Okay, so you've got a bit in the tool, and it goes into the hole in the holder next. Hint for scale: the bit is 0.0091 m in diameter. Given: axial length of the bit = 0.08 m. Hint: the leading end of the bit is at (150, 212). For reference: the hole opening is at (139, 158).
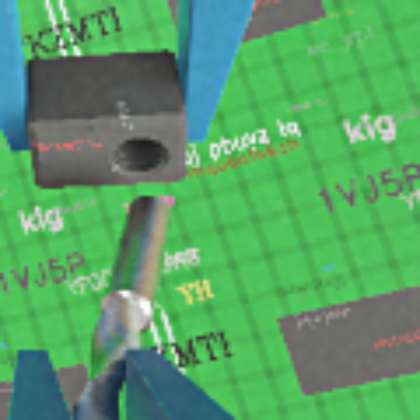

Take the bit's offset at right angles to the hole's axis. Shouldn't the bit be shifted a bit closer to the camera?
Yes

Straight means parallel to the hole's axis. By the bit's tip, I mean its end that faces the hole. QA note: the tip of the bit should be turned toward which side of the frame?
Left

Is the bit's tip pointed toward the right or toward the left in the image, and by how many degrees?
Toward the right, 11°

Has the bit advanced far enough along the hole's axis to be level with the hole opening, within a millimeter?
no
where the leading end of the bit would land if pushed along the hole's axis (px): (143, 167)
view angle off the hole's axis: 49 degrees
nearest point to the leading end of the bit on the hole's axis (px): (145, 203)
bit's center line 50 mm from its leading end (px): (113, 366)
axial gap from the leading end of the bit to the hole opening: 12 mm

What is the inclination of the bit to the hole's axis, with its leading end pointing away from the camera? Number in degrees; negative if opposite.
23

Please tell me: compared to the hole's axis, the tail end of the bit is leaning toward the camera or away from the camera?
toward
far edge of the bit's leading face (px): (151, 228)
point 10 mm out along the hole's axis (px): (144, 194)
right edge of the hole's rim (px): (165, 155)
